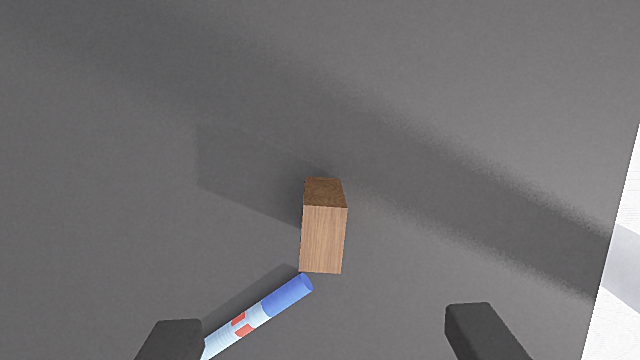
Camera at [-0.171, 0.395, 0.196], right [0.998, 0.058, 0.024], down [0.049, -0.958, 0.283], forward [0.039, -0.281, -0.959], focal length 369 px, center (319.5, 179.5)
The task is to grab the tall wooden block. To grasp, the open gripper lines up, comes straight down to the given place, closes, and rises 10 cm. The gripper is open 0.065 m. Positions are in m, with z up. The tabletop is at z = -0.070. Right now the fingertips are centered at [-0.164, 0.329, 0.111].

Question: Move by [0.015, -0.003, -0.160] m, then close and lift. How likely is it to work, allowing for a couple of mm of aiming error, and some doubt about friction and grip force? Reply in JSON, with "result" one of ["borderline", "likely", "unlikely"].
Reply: {"result": "unlikely"}

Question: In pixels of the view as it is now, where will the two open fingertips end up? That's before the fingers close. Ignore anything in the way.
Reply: [290, 178] and [383, 173]
